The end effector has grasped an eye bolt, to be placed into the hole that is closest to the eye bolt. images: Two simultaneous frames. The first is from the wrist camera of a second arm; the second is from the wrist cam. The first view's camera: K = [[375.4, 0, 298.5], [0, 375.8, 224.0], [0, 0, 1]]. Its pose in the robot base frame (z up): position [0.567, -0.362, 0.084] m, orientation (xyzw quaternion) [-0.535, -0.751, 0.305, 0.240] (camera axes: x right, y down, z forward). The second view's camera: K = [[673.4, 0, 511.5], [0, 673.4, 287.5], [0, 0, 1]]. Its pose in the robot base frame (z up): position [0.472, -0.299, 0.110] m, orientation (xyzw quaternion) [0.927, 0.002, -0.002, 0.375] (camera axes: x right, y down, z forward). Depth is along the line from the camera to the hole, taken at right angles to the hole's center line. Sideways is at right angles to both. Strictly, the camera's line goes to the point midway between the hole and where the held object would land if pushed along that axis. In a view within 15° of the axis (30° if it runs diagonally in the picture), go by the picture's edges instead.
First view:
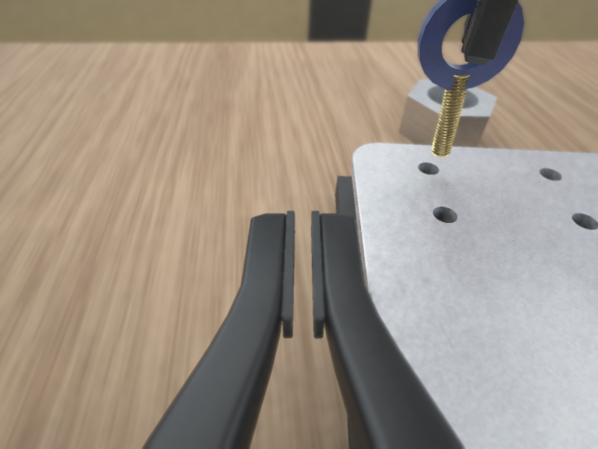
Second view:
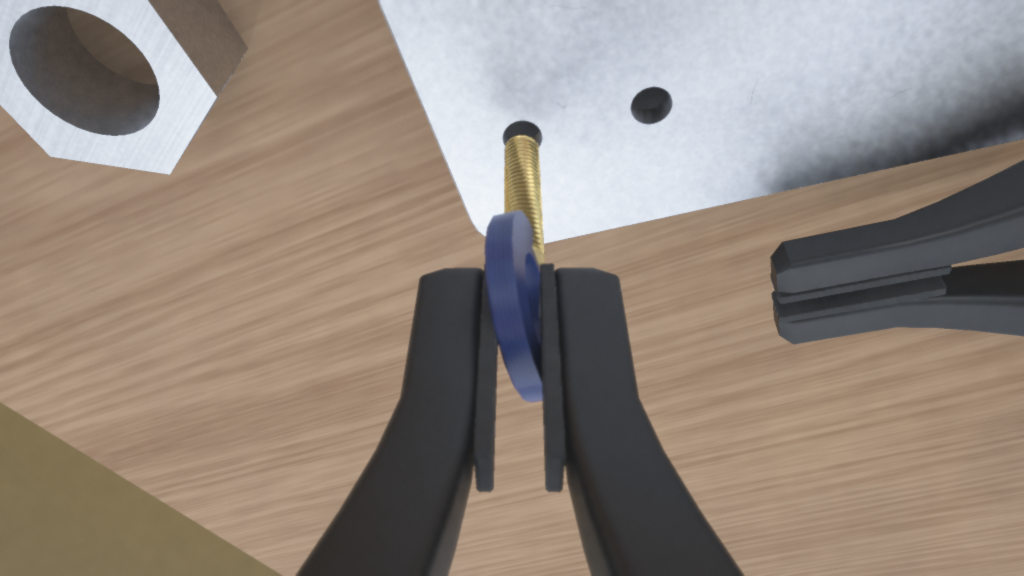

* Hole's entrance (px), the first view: [428, 168]
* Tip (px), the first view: [440, 152]
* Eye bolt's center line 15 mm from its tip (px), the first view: [453, 99]
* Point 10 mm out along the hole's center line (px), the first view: [439, 137]
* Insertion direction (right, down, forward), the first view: [-0.03, 0.71, 0.70]
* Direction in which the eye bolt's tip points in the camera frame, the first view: [0.05, 0.72, 0.69]
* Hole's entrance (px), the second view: [522, 138]
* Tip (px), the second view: [521, 149]
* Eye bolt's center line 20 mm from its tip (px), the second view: [524, 251]
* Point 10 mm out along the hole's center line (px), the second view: [523, 177]
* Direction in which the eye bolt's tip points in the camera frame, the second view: [-0.01, -0.75, 0.66]
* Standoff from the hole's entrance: 6 mm
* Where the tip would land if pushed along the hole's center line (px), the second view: [521, 128]
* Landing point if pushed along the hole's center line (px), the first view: [434, 169]
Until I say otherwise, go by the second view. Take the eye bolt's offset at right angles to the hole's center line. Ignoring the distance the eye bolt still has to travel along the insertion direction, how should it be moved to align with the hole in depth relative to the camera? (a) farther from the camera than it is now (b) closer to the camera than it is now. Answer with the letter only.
a
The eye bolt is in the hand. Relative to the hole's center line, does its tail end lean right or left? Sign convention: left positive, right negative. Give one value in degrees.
-0.5
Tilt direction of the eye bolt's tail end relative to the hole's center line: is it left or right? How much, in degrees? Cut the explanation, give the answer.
0.5° right
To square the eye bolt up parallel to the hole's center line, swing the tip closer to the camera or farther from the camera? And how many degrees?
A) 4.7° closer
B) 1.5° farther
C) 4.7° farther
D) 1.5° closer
C
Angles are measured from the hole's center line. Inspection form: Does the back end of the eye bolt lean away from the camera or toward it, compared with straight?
The back end leans 4.7° away from the camera.
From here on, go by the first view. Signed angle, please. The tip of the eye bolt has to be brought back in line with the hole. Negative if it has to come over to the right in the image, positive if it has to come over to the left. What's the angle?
4.6°
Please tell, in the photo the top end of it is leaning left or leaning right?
left
